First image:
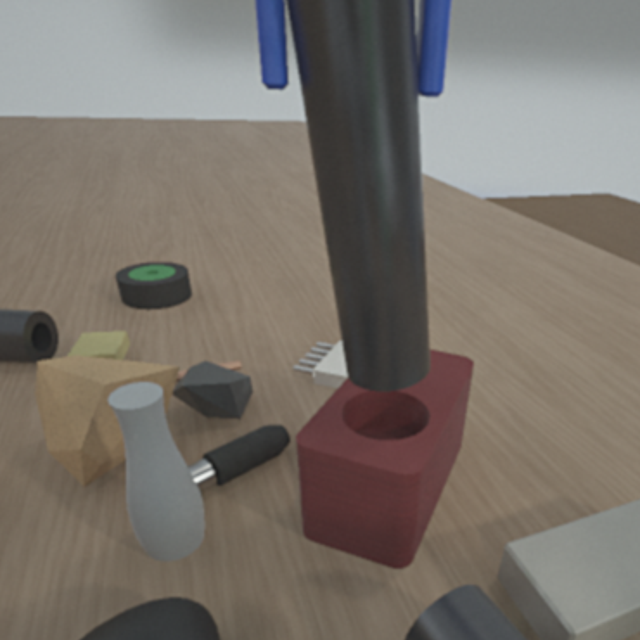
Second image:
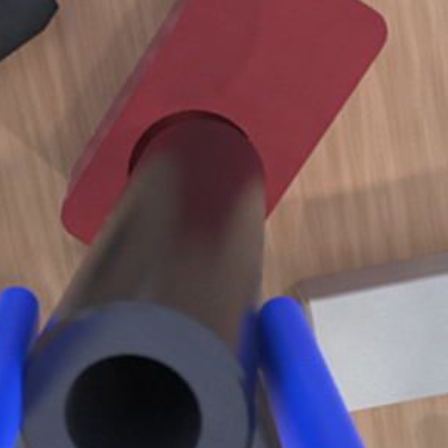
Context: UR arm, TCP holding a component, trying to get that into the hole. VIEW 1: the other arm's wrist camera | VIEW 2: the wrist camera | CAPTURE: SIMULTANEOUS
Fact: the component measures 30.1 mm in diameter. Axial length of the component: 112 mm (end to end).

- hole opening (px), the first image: x=386, y=413
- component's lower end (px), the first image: x=388, y=367
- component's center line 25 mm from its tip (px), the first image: x=381, y=302
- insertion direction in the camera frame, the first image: [-0.05, 0.83, 0.55]
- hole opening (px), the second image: x=193, y=174
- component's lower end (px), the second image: x=200, y=183
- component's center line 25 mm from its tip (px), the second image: x=191, y=214
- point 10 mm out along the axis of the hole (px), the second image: x=195, y=184
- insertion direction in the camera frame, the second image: [0.02, -0.22, 0.98]
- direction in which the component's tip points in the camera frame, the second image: [0.16, -0.25, 0.96]
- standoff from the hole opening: 18.3 mm
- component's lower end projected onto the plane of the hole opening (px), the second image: x=195, y=165
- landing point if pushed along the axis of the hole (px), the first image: x=386, y=409

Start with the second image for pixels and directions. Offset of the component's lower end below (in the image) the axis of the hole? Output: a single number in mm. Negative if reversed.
-2.3

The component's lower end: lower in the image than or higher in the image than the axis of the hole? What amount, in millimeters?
higher, 2.3 mm

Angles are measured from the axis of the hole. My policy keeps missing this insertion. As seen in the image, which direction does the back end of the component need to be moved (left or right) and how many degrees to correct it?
Right, 7.9 degrees

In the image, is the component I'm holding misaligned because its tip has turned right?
Yes

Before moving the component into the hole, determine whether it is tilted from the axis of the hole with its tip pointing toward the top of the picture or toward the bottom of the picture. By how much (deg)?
up, 1.6°
